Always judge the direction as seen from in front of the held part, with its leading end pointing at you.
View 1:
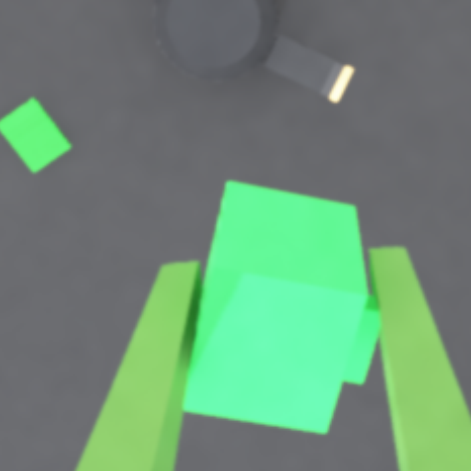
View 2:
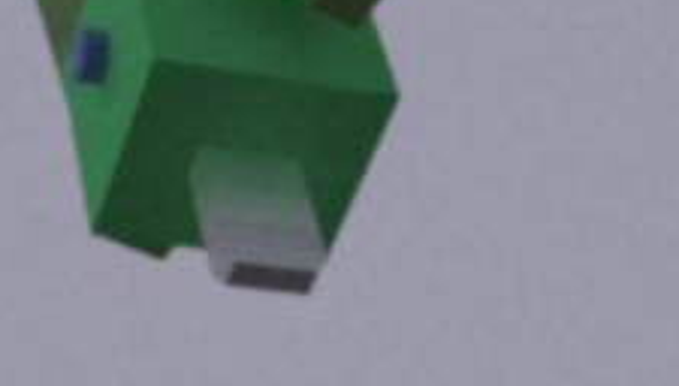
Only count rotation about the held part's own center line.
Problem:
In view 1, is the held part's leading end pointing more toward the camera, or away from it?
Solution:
Away

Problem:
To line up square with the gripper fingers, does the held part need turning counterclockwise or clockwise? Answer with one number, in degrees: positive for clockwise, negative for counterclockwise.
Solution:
+17
